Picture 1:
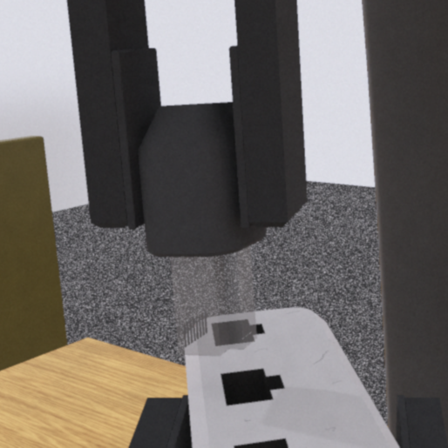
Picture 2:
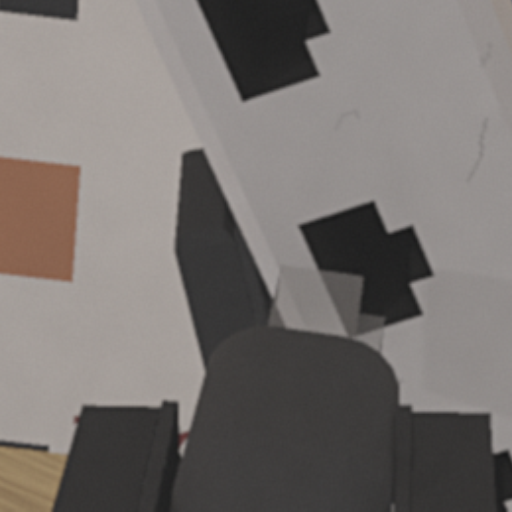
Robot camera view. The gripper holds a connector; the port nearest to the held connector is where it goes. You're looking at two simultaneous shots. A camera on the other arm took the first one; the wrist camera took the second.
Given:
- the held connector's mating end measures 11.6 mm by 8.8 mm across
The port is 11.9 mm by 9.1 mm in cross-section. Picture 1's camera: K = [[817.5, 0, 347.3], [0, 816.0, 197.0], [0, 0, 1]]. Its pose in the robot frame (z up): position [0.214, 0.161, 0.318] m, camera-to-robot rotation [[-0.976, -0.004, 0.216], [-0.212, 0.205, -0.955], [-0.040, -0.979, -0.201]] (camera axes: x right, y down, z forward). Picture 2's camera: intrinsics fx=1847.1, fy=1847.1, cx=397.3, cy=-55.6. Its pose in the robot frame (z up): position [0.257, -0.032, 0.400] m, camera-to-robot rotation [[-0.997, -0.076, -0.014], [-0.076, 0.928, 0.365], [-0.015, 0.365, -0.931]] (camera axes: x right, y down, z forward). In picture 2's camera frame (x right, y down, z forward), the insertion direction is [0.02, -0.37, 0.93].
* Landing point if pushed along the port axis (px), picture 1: (220, 389)
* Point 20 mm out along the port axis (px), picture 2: (352, 412)
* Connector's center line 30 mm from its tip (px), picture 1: (200, 144)
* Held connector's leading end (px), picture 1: (216, 343)
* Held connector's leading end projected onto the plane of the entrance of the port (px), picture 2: (318, 284)
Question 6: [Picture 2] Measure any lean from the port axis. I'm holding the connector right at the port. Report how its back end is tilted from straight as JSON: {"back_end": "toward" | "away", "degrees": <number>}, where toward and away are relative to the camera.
{"back_end": "toward", "degrees": 4}
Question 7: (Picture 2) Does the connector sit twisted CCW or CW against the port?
It sits twisted 29° CW.
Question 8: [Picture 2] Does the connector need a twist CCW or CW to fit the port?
It needs a 29° twist CCW.
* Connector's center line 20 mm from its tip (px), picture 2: (289, 473)
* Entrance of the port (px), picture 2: (361, 270)
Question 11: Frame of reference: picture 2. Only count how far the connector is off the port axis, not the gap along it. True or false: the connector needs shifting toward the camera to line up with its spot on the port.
True
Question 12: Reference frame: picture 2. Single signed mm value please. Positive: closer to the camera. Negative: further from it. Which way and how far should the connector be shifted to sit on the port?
1.7
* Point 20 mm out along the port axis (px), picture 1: (237, 260)
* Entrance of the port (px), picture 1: (245, 386)
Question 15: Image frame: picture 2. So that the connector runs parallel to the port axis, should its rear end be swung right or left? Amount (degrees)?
Right, 2°
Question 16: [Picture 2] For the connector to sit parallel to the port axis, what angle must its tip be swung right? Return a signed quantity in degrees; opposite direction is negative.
-2
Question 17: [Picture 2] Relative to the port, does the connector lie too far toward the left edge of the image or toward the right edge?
It lies too far toward the left edge.
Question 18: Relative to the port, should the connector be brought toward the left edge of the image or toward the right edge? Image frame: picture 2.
It should be brought toward the right edge.
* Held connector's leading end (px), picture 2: (313, 333)
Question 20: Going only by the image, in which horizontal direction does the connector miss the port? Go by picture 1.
Leftward
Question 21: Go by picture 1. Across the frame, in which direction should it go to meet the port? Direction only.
right
